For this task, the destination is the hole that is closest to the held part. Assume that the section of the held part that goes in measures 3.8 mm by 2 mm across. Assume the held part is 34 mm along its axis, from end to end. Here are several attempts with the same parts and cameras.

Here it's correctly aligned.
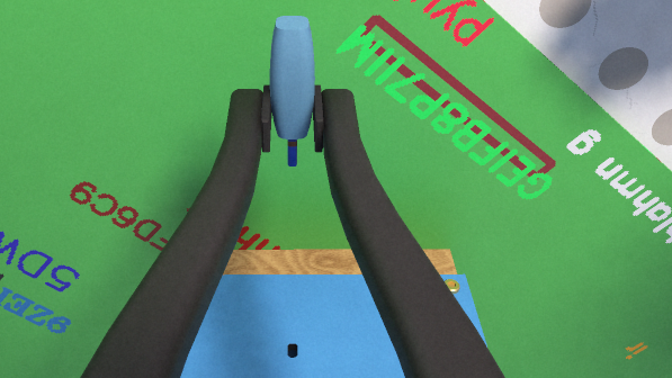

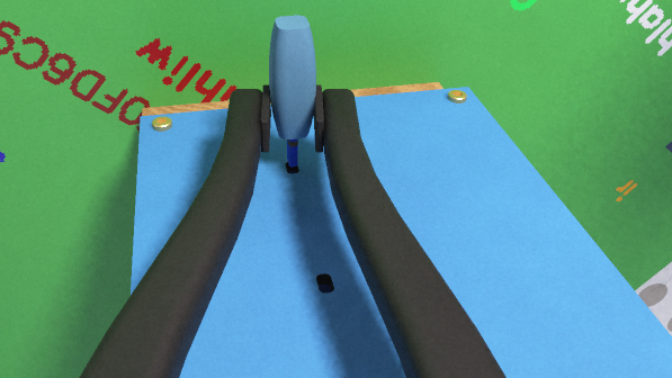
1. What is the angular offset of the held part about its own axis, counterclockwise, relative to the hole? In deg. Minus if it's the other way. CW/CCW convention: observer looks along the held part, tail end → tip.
0.0
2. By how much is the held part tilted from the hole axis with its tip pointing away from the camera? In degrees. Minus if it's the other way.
-0.1
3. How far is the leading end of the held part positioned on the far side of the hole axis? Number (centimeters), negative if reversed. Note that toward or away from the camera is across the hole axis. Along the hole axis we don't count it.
0.0
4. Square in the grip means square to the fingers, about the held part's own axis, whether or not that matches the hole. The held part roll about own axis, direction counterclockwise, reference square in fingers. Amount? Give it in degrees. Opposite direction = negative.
9.7
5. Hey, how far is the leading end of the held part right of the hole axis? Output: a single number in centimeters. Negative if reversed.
0.0
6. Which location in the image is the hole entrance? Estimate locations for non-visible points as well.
(292, 167)

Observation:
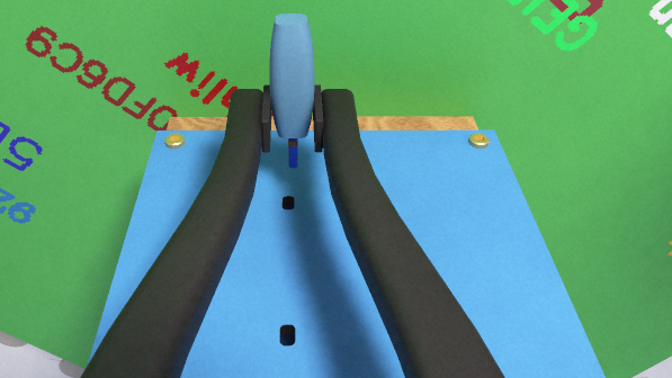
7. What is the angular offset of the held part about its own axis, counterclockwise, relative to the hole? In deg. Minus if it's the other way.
0.0
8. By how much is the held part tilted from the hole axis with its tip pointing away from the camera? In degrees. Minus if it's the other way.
-5.7
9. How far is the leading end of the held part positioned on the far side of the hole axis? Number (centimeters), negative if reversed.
0.3
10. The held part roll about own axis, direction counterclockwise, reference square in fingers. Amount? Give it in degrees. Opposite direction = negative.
0.0
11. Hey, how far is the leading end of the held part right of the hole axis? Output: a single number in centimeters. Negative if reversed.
0.1
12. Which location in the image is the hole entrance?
(288, 202)

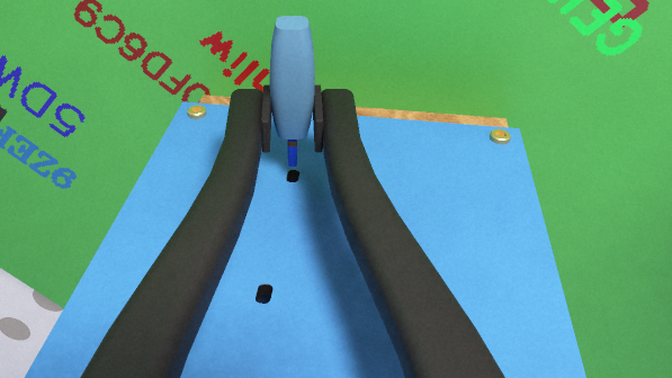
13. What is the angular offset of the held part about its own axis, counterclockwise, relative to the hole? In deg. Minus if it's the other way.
8.7
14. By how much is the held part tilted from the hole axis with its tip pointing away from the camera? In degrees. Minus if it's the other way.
0.0
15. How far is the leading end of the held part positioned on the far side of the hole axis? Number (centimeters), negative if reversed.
0.0
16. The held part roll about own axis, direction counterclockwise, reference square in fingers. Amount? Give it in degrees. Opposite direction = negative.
0.0
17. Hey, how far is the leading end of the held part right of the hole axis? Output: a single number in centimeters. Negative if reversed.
0.0
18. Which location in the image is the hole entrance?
(293, 176)

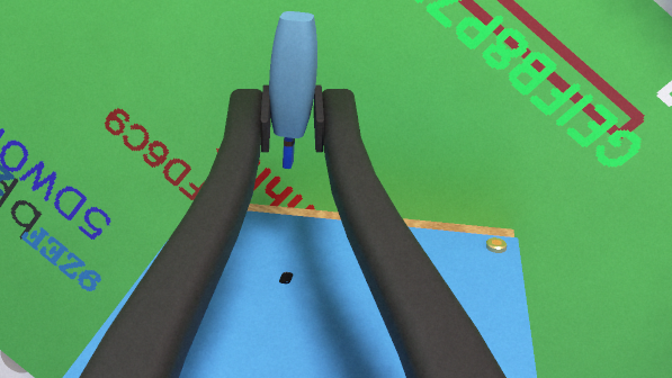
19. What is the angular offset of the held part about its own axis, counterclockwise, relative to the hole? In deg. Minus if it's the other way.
3.4
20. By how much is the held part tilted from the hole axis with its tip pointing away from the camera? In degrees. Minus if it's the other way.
3.1
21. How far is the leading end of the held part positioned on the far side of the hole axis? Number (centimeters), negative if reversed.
0.1
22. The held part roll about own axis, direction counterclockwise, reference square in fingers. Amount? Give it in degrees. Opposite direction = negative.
-10.6
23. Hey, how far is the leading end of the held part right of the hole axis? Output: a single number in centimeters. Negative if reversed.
0.1
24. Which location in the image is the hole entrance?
(286, 277)

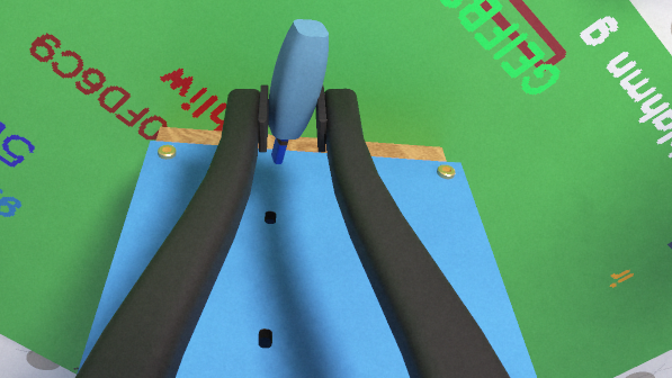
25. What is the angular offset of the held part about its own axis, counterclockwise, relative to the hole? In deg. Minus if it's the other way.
15.9
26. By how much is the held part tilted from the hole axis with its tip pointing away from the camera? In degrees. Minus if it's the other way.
1.7
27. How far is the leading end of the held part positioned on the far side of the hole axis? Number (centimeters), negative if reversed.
-0.3
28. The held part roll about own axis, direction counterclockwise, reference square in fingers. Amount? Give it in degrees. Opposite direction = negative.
15.5
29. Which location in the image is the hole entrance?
(270, 217)

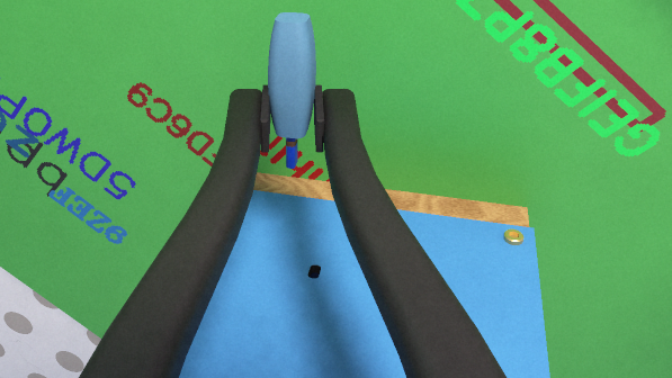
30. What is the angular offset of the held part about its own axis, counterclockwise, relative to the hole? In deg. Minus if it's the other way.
1.1
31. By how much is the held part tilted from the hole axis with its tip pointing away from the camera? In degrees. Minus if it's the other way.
-5.3
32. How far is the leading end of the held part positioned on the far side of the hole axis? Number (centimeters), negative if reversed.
-0.1
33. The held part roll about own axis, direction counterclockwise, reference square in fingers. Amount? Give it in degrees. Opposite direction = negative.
-12.8
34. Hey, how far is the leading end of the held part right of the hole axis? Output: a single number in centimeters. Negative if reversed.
-0.5
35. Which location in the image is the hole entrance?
(314, 271)

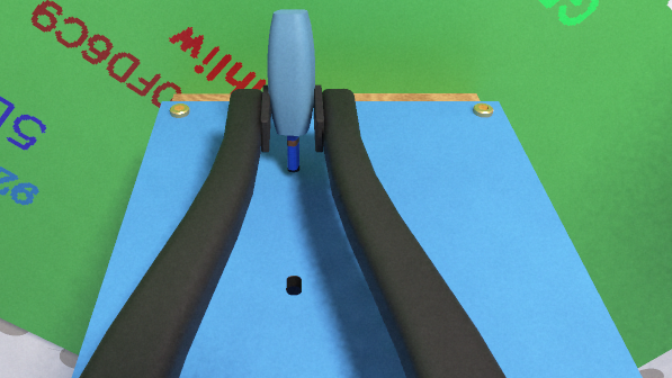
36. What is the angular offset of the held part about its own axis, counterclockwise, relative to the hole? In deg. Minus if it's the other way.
-12.8
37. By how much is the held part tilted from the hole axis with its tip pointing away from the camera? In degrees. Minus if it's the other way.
-15.2
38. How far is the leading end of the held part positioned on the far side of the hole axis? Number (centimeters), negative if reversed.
-0.4
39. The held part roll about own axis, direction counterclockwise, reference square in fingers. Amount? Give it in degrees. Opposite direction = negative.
-13.0
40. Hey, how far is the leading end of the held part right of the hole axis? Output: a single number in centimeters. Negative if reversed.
0.0
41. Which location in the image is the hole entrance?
(293, 166)
